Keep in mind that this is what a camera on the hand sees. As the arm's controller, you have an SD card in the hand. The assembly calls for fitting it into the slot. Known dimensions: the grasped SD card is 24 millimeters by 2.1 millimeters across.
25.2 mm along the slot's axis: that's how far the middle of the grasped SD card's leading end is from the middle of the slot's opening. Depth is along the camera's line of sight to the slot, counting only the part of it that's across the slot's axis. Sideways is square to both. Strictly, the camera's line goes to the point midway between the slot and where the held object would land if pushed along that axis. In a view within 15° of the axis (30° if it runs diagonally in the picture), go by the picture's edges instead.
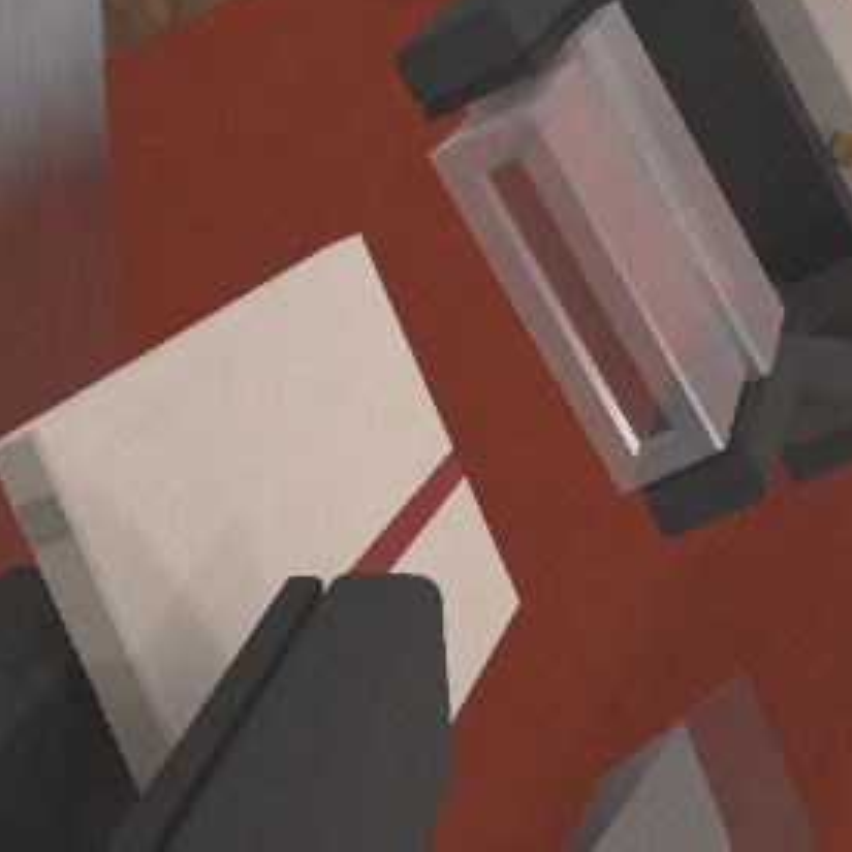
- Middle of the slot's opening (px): [577, 306]
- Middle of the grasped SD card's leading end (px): [425, 424]
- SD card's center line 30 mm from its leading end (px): [164, 700]
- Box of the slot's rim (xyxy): [483, 161, 669, 447]
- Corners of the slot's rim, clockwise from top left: [483, 176], [515, 161], [669, 433], [637, 447]
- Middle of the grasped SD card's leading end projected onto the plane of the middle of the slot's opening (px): [537, 258]
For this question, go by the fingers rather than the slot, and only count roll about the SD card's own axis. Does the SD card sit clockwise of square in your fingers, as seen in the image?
No
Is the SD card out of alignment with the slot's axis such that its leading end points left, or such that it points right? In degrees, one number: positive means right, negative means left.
4
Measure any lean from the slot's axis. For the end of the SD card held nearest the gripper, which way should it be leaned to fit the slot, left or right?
right
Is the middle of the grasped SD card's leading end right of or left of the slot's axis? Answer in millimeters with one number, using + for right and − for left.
-4.6
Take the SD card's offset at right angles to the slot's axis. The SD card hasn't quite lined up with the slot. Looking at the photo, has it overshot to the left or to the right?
It has overshot to the left.
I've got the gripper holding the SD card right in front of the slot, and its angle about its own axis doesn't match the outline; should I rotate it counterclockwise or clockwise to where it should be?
Rotate it 3° counterclockwise.
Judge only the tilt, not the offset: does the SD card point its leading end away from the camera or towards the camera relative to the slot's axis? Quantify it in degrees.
Away, 7°
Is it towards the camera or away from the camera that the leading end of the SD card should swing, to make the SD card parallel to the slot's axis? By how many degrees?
Towards, 7°
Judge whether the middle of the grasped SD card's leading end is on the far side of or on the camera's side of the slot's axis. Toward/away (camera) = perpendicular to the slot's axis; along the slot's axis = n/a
Camera's side
